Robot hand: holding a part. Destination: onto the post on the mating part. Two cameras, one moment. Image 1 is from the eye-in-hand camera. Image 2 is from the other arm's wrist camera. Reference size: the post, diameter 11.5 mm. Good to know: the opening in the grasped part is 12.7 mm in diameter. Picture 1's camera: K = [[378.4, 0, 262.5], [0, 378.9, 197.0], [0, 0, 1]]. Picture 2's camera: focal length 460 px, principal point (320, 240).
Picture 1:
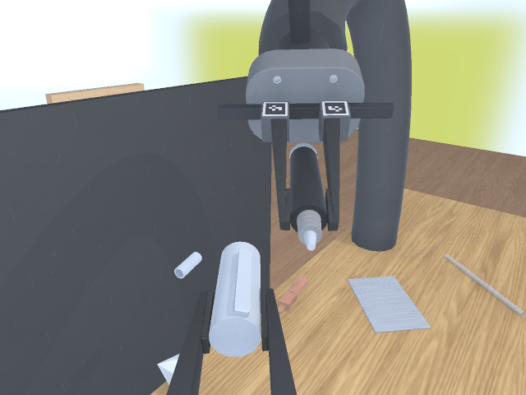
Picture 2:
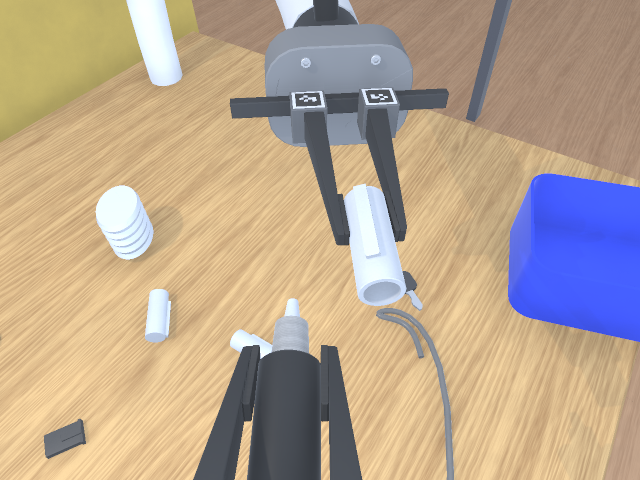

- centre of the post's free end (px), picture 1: (311, 247)
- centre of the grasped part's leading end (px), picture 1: (240, 258)
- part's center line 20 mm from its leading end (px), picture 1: (238, 288)
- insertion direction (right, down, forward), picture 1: [0.06, -0.46, 0.89]
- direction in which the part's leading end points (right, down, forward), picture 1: [-0.01, -0.42, 0.91]
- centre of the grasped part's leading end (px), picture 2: (382, 292)
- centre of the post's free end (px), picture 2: (292, 301)
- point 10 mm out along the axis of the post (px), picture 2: (294, 277)
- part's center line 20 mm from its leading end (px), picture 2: (373, 247)
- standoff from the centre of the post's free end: 5.2 mm
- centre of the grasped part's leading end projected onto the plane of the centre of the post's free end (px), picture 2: (383, 305)
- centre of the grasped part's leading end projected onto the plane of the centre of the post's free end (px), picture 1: (242, 250)

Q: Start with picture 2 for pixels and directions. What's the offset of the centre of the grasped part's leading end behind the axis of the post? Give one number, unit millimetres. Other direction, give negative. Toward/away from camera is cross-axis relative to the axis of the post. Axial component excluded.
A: 3.8

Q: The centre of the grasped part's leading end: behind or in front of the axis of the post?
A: behind

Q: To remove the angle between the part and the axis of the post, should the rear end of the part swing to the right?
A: yes

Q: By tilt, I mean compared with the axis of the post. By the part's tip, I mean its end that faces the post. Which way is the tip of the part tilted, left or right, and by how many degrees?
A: Right, 4 degrees

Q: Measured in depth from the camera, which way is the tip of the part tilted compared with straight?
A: Away from the camera

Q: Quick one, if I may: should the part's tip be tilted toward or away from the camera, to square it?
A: Toward
